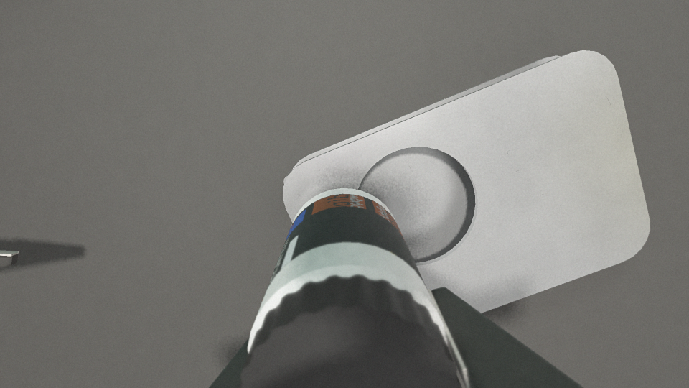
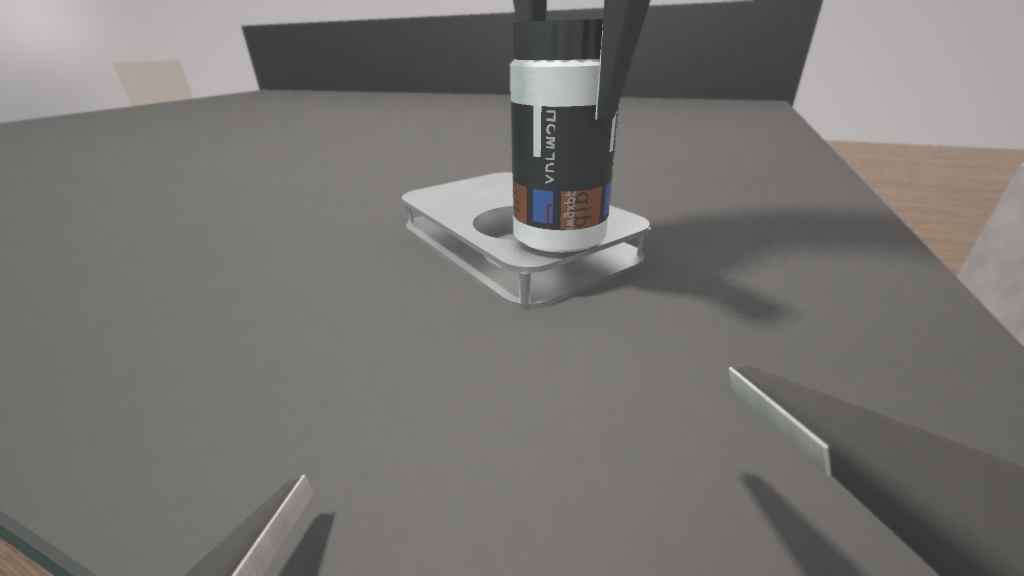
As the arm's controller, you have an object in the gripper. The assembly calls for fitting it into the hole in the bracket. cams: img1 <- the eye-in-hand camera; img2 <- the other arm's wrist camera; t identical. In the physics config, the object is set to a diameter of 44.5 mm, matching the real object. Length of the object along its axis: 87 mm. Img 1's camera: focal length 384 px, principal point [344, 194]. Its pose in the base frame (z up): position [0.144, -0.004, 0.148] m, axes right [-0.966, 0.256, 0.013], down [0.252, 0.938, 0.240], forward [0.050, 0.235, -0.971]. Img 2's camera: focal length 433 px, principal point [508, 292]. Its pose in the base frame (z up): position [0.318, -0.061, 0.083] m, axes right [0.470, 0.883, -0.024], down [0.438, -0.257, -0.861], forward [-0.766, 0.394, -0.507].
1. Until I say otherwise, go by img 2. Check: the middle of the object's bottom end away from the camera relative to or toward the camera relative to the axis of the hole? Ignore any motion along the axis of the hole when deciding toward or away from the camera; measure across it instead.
toward
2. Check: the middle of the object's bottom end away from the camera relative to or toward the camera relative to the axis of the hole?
toward
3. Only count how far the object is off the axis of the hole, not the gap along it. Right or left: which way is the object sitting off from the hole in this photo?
right
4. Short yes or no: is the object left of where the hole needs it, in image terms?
No
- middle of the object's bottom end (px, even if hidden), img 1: [344, 240]
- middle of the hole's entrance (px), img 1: [416, 208]
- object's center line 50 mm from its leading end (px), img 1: [346, 303]
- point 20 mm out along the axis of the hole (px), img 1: [426, 224]
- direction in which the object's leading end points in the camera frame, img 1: [-0.01, -0.24, 0.97]
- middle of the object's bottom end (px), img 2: [559, 234]
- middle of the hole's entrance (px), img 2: [519, 221]
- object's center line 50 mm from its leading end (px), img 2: [563, 124]
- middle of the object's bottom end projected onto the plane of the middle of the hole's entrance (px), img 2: [559, 239]
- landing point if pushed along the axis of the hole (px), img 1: [344, 238]
